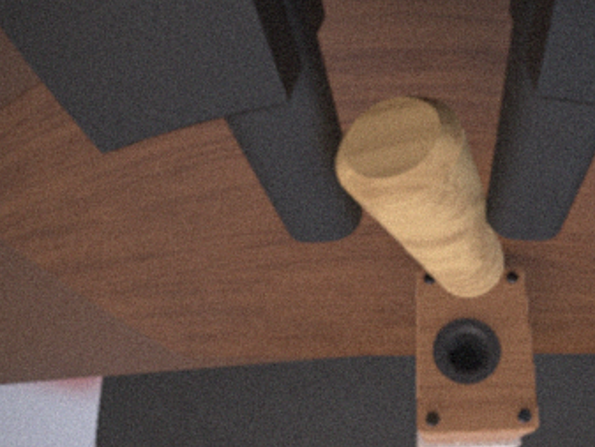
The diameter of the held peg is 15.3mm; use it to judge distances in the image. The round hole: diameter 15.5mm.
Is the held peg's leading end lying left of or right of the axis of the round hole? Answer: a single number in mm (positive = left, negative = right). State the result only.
3.5
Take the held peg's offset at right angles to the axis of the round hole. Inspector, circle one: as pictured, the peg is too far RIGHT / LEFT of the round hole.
Left
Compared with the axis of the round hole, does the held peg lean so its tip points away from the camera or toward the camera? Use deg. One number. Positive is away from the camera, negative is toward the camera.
15
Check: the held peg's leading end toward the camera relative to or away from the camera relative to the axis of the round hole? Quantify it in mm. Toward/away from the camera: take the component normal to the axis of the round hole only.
Toward, 1.8 mm
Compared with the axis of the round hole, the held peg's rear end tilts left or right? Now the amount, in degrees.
Left, 12°
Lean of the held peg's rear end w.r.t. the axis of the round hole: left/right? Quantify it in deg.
Left, 12°
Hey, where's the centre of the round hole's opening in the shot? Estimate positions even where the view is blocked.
(467,349)
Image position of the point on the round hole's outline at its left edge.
(446,346)
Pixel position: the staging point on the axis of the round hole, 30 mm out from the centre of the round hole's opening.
(473,320)
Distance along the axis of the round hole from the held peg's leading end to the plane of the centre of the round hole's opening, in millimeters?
65.3 mm
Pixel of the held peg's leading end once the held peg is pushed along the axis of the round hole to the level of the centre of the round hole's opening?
(457,352)
